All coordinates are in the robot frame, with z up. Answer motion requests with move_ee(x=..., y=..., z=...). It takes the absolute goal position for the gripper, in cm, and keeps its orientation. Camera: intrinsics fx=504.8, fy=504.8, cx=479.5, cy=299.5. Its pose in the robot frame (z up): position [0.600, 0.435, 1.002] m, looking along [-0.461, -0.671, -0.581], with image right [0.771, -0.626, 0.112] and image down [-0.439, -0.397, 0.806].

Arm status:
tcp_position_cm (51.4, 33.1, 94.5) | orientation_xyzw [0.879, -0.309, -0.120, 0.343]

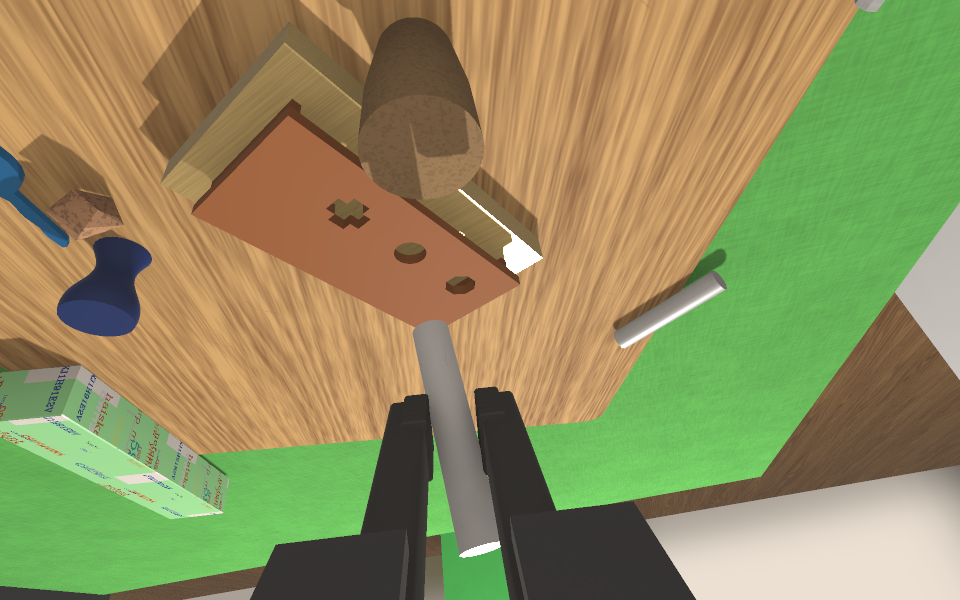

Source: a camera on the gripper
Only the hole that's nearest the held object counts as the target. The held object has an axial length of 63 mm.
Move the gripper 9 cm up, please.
move_ee(x=51.4, y=33.1, z=103.5)
